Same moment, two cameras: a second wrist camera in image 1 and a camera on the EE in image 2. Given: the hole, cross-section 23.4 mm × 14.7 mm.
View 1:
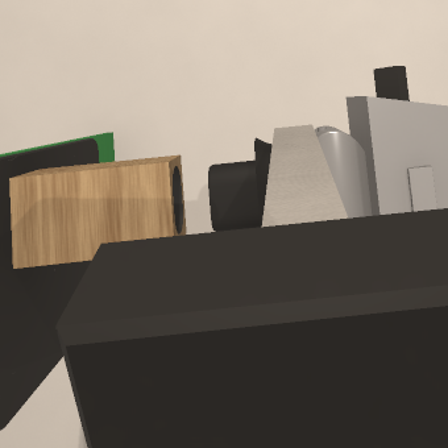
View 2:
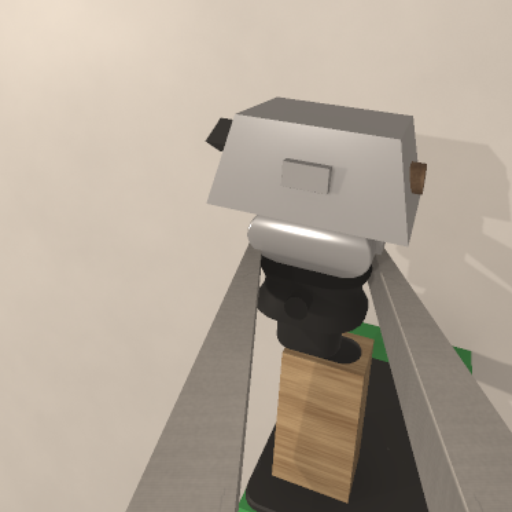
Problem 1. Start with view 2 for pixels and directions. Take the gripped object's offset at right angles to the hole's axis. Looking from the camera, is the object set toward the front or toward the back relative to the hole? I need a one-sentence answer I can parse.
It is set toward the front.
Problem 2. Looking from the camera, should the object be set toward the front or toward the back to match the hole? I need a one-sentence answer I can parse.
It should be set toward the back.
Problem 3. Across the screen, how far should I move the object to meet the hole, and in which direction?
7.3 mm to the right
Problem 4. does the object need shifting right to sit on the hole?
yes
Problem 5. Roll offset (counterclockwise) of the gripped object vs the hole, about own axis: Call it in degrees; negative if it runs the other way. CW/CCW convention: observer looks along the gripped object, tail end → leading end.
0.0
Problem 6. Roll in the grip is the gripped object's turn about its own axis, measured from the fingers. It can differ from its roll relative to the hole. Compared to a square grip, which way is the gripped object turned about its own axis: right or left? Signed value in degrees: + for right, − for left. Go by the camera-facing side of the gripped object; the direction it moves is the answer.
-19.9
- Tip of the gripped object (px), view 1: [212, 198]
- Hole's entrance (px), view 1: [178, 199]
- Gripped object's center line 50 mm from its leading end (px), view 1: [370, 181]
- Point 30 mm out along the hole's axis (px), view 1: [262, 190]
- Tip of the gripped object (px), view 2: [308, 341]
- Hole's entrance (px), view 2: [329, 345]
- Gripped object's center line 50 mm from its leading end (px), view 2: [322, 191]
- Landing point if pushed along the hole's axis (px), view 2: [304, 382]
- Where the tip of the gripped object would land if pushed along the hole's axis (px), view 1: [163, 203]
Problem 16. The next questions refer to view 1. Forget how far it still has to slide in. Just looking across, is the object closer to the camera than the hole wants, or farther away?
closer
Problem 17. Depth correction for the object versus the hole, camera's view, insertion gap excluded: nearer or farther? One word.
farther
